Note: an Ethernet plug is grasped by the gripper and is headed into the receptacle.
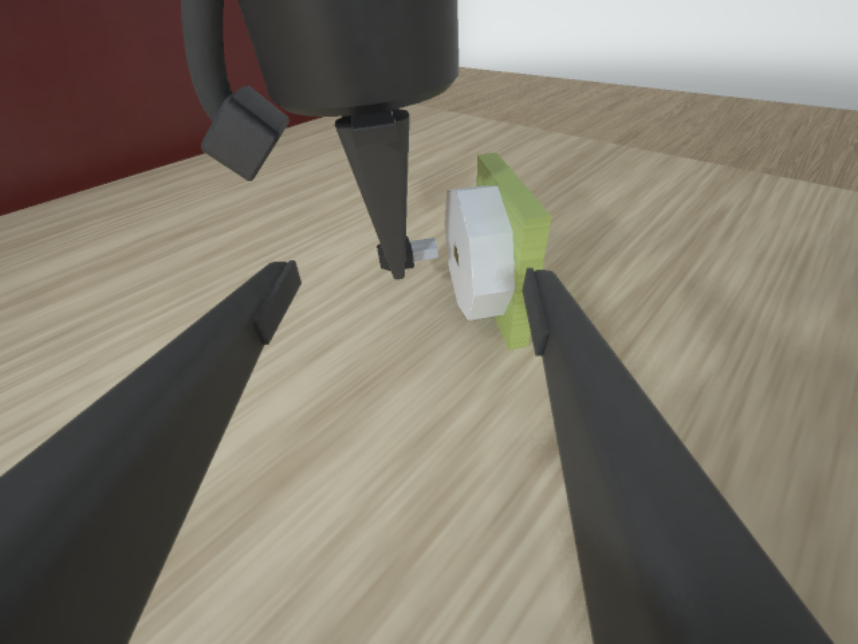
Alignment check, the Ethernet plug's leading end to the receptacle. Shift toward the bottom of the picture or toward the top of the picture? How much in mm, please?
6.0 mm down
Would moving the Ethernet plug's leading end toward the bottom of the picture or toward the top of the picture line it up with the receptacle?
Down
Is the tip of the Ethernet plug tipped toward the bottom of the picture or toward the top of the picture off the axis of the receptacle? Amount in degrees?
1° up
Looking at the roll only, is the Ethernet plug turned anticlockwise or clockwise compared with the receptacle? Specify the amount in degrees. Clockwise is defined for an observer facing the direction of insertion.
Unclear from this view: probably between 6° clockwise and 26° anticlockwise. A closer look or another angle would help.
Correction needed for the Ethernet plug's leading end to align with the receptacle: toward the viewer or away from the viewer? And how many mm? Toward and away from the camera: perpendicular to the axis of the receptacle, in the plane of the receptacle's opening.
Can't tell exactly from this view: somewhere between 26.0 mm toward and 7.0 mm toward. A closer look or another angle would help.
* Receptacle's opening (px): (456,255)
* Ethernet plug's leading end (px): (435,247)
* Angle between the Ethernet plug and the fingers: 89°
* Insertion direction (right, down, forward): [0.98, -0.16, 0.08]
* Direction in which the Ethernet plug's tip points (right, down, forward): [0.98, -0.18, 0.11]
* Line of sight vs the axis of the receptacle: 80°
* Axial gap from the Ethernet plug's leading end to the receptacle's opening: 9.8 mm
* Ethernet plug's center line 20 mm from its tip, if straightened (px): (402,252)
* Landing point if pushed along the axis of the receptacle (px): (452,245)
